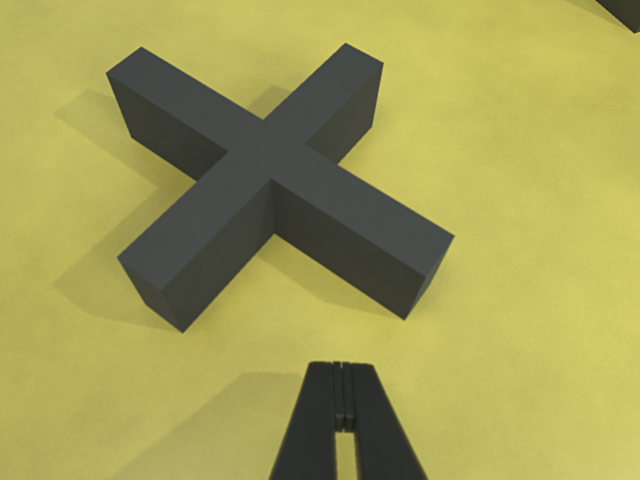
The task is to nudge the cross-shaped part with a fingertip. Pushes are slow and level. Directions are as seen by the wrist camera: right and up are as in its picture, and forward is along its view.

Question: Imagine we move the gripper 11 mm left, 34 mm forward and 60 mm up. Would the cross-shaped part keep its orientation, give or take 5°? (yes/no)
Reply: no

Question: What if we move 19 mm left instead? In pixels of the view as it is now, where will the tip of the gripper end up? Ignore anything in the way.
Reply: [270, 368]
